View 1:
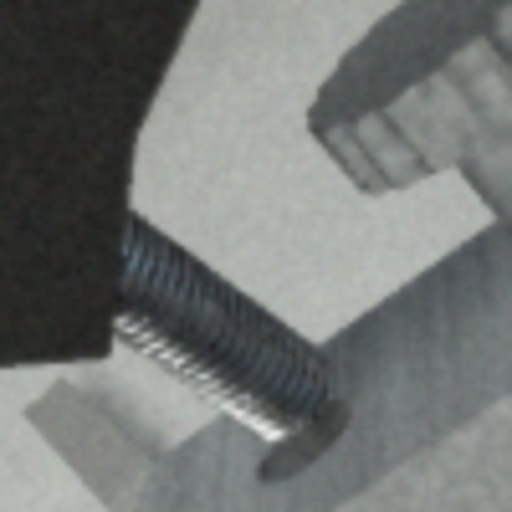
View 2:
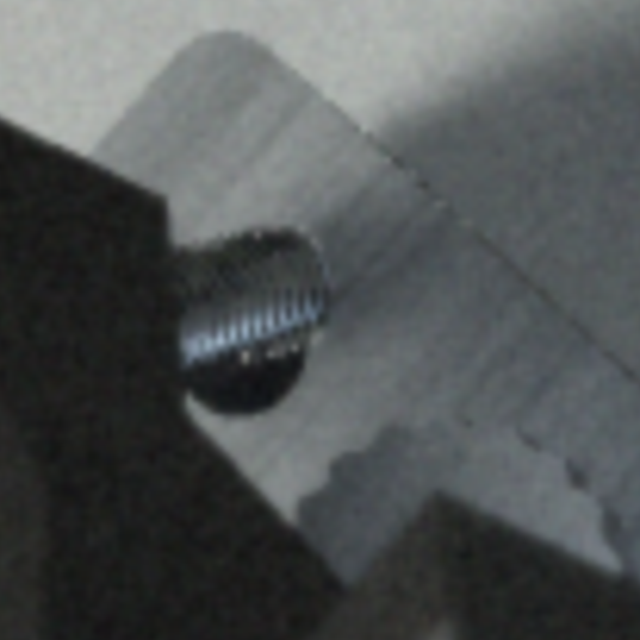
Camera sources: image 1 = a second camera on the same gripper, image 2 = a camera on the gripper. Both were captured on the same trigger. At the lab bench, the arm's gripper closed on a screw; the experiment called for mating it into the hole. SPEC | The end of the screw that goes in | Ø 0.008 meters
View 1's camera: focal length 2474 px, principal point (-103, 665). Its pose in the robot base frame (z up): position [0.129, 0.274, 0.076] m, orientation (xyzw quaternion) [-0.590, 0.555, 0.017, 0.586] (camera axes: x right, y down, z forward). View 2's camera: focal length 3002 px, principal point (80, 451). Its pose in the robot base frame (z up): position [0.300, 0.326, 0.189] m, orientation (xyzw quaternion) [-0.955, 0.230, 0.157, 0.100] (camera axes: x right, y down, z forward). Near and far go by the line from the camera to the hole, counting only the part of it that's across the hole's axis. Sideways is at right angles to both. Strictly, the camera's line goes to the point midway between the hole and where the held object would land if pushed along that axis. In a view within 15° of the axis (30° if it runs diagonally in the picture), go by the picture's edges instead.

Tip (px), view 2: (284, 286)
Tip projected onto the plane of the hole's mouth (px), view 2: (292, 291)
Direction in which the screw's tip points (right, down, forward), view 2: [0.62, -0.19, 0.76]
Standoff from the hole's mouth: 1.7 mm
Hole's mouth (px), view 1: (305, 441)
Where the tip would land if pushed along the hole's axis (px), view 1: (305, 411)
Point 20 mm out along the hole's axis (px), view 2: (135, 294)
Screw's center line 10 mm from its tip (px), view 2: (188, 311)

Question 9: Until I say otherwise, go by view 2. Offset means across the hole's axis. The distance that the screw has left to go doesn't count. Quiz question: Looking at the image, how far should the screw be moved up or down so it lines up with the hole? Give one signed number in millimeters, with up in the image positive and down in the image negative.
-4.7 mm

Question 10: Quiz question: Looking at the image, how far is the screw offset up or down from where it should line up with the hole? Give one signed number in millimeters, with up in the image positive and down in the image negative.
+4.7 mm

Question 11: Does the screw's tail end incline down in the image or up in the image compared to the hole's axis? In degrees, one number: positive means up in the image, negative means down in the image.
-24.2

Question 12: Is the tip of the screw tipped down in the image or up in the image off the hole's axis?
Up
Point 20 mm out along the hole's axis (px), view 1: (126, 239)

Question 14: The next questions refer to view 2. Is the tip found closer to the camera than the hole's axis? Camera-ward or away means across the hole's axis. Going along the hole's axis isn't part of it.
Yes

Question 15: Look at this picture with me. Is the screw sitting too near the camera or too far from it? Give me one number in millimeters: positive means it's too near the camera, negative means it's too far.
+1.1 mm
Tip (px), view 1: (291, 395)
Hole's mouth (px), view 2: (240, 349)

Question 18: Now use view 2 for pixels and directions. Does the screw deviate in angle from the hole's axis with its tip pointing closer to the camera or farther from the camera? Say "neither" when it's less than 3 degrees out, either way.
Closer
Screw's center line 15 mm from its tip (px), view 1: (162, 302)
